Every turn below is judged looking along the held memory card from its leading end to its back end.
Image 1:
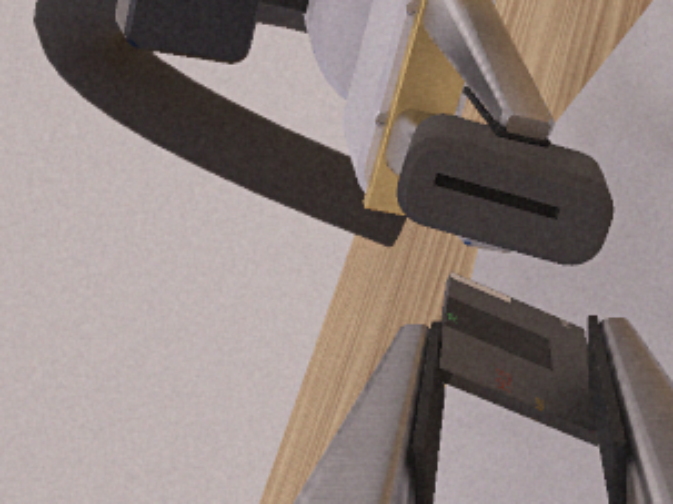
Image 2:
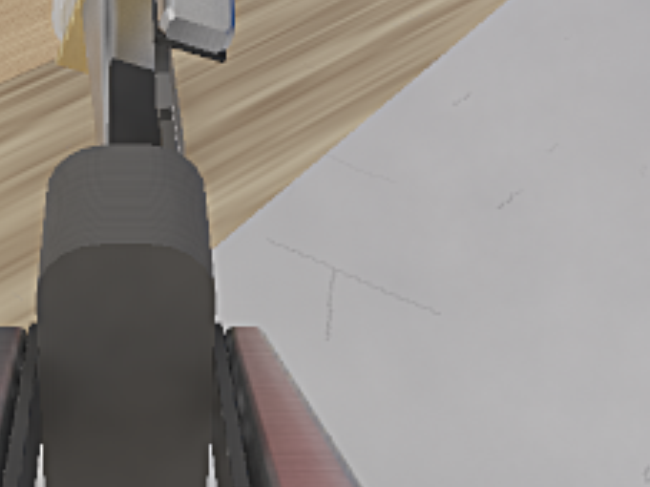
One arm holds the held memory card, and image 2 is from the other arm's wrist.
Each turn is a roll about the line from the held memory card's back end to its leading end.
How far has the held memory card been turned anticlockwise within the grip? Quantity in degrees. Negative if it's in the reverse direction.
27
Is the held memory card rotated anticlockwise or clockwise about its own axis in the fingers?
anticlockwise
